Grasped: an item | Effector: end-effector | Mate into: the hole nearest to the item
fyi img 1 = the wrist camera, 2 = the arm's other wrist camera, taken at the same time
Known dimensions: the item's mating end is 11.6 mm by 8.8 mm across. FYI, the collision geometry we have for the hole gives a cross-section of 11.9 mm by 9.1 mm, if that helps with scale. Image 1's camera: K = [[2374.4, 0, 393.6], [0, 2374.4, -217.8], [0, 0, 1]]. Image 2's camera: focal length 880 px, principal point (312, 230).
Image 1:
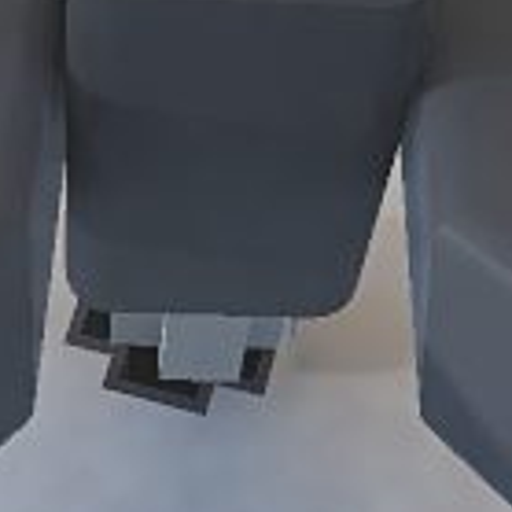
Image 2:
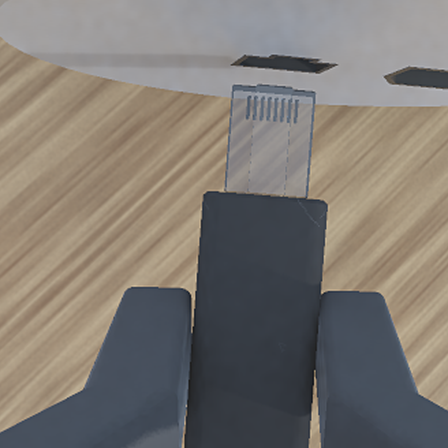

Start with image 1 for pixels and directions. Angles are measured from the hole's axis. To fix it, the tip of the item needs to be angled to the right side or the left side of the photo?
It needs to be angled to the right side.
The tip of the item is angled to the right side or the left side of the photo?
It is angled to the left side.
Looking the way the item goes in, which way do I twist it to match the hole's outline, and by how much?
Clockwise, 14°
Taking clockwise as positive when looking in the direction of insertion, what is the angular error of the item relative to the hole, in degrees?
-14°
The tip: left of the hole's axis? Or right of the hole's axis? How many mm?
Right, 1.3 mm
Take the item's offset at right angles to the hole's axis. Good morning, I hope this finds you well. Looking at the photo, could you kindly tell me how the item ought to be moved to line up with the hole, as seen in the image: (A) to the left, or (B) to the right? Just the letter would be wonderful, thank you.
A
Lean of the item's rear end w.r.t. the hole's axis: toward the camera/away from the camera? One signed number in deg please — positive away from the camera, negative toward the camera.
0
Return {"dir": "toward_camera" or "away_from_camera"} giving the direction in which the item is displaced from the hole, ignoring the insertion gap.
{"dir": "toward_camera"}
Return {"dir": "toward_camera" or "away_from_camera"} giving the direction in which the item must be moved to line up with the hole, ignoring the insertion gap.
{"dir": "away_from_camera"}
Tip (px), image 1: (201, 299)
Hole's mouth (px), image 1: (181, 308)
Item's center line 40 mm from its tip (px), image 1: (241, 22)
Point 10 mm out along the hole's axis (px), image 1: (182, 254)
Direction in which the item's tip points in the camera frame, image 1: [-0.12, 0.53, 0.84]
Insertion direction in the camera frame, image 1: [-0.08, 0.53, 0.84]
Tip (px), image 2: (273, 90)
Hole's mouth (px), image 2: (283, 64)
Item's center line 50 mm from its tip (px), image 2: (246, 440)
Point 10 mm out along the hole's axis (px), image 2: (281, 134)
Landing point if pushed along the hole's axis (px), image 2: (275, 63)
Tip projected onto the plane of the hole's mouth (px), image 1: (200, 319)
